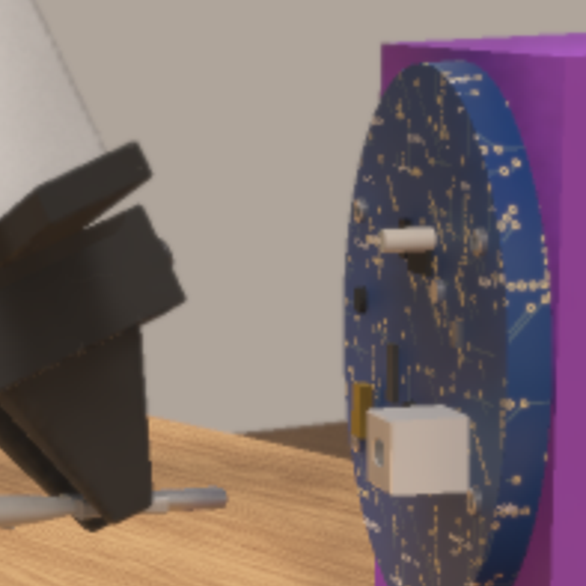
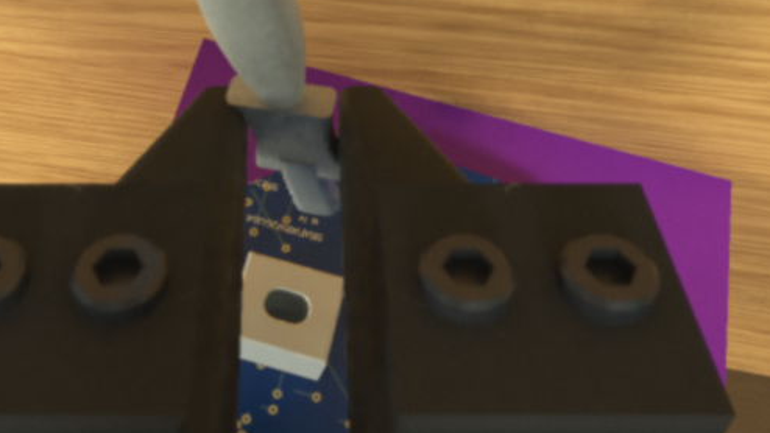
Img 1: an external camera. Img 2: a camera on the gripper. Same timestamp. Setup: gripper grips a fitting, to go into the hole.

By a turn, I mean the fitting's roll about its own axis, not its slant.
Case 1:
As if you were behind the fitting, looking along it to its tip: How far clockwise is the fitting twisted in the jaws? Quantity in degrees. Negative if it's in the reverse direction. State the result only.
13.6
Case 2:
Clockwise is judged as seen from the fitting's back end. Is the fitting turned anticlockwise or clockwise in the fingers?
Clockwise
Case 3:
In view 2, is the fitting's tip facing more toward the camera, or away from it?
Away
